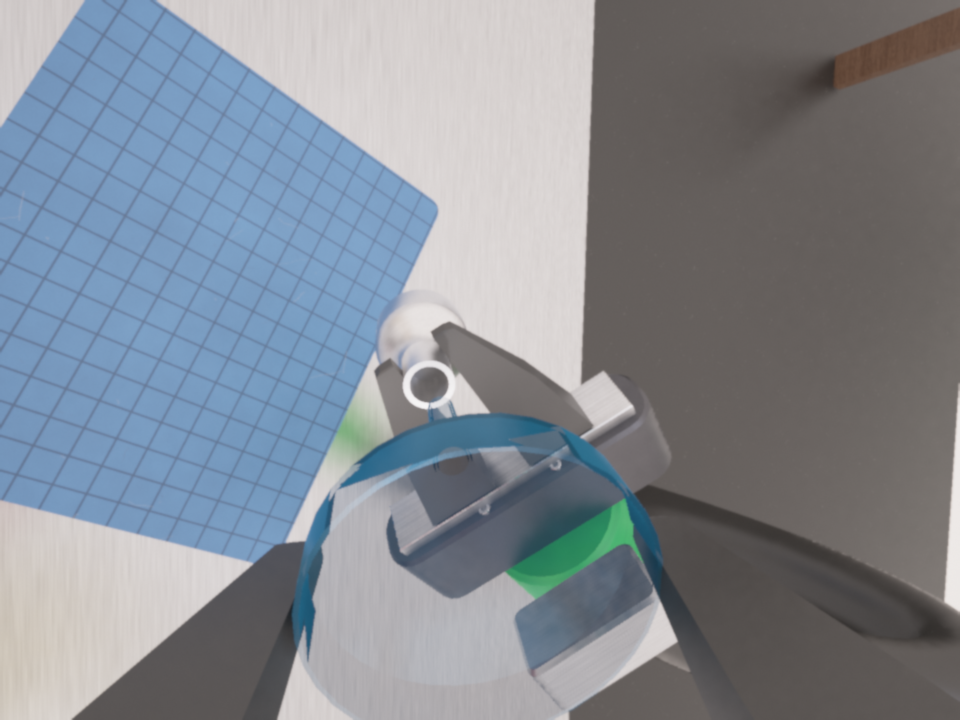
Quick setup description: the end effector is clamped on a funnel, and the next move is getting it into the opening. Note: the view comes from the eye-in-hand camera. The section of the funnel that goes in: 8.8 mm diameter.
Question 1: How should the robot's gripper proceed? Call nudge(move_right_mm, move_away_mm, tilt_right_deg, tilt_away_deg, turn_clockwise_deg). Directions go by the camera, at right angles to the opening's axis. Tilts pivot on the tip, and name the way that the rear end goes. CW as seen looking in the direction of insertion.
nudge(-2.0, 3.1, -1, 0, 0)
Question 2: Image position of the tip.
(440, 408)
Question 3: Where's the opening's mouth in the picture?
(429, 385)
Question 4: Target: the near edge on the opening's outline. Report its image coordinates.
(426, 366)
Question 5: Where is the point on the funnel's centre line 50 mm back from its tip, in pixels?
(467, 523)
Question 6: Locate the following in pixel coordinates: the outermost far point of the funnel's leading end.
(442, 419)
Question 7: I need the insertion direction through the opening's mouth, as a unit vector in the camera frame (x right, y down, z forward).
[-0.14, -0.35, 0.93]
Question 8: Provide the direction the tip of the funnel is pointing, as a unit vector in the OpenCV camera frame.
[-0.16, -0.34, 0.93]
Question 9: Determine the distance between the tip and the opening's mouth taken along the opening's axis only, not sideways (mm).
24.5 mm
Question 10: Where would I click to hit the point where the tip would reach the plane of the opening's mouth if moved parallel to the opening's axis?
(434, 374)
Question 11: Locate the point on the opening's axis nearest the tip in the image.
(435, 420)
